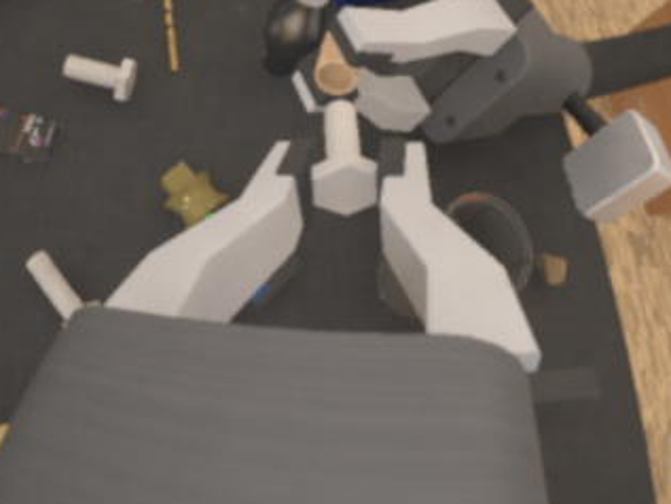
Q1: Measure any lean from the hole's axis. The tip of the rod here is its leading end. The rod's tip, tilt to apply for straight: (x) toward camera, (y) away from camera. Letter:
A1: x

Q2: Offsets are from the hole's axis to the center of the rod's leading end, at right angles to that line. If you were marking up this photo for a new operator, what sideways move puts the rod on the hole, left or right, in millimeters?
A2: Left, 3.8 mm

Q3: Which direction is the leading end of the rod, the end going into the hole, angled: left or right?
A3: left

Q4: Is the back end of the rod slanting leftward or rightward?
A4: It slants rightward.

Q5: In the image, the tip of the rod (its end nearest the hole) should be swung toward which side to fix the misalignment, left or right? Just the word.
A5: right
